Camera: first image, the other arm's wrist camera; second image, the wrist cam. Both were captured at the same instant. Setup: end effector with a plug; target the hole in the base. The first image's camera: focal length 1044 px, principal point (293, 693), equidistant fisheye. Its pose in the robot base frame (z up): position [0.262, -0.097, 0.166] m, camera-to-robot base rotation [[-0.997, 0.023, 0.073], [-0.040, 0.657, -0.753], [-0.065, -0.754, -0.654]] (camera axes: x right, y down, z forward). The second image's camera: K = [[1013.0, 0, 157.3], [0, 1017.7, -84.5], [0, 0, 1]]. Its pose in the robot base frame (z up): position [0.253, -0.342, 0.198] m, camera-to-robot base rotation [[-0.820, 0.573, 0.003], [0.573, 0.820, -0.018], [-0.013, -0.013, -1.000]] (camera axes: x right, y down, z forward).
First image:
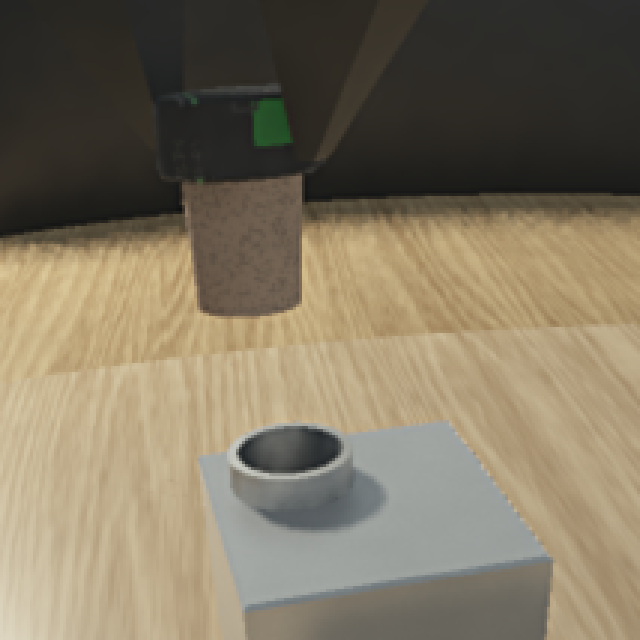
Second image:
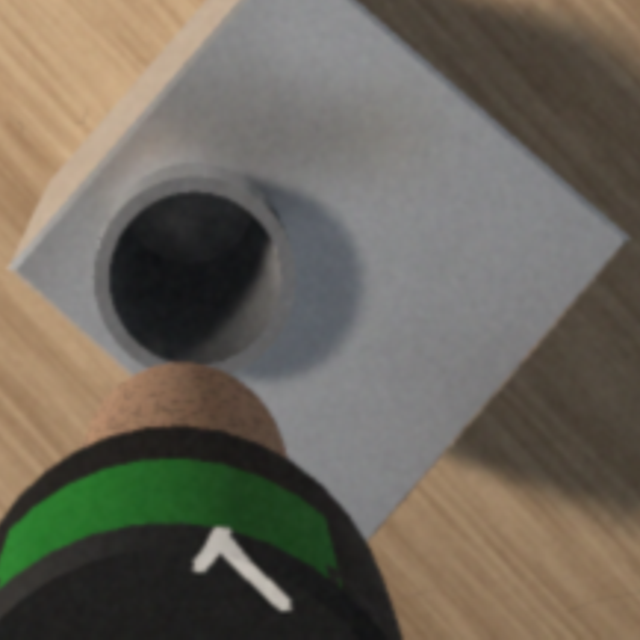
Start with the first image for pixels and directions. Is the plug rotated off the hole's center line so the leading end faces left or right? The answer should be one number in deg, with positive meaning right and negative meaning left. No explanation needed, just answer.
-1.3

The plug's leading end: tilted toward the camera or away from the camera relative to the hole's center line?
toward

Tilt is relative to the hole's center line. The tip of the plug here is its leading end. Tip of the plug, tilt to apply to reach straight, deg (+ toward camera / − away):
-3.9°

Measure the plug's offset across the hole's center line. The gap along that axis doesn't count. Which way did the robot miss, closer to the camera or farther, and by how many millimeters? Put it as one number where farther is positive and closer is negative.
-4 mm
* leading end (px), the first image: (249, 303)
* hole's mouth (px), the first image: (289, 449)
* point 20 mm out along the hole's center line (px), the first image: (283, 366)
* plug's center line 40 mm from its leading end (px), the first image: (237, 107)
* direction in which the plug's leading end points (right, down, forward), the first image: [0.05, 0.80, 0.60]
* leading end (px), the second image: (183, 469)
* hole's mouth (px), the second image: (194, 278)
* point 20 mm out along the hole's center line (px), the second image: (198, 337)
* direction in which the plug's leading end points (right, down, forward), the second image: [0.04, 0.08, 1.00]
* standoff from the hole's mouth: 0.036 m
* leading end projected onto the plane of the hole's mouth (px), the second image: (180, 327)
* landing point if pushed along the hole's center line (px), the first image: (264, 459)
